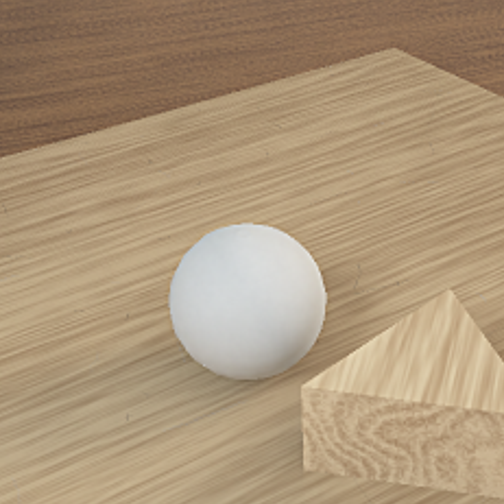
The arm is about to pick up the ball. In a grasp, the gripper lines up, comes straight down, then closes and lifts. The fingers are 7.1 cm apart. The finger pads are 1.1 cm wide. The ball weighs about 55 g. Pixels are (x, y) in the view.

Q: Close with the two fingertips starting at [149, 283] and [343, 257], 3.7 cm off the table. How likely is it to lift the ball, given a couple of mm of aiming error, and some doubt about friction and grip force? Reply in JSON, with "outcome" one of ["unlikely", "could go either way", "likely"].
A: {"outcome": "could go either way"}
